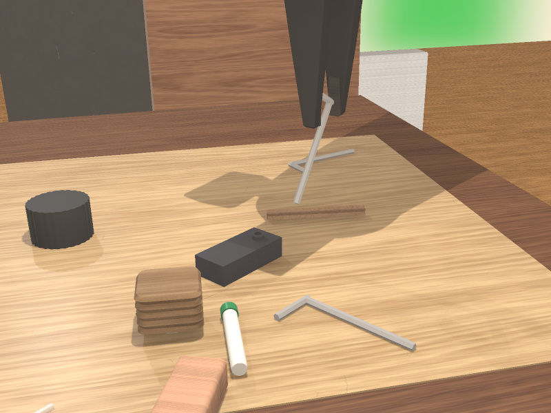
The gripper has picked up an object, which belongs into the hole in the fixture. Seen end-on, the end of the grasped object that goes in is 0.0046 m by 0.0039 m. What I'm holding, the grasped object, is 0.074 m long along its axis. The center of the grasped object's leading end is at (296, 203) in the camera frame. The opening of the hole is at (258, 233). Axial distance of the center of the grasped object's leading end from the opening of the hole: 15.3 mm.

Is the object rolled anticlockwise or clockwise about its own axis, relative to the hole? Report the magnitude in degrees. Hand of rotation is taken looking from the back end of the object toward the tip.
Unclear from this view: somewhere between 19 degrees clockwise and 49 degrees anticlockwise. A closer look or another angle would help.

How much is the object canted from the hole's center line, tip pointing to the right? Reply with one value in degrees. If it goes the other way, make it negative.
-19

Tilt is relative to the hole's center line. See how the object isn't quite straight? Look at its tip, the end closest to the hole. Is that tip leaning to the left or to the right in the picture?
Left

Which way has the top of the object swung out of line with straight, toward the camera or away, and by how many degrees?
Away from the camera, 24°

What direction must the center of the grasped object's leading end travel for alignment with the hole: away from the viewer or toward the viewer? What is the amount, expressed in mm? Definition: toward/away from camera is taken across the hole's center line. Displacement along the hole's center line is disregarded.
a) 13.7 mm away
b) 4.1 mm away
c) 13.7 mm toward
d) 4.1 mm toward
c

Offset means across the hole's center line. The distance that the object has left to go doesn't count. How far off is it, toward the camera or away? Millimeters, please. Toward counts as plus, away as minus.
-13.7 mm

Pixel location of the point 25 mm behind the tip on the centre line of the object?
(307, 167)

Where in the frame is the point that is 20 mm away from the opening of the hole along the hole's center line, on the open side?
(257, 205)

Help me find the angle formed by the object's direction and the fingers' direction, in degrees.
33

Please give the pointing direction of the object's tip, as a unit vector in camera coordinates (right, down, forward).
[-0.31, 0.95, -0.03]

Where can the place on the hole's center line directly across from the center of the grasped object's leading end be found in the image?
(257, 212)

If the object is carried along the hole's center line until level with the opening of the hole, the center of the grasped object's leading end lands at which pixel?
(296, 224)
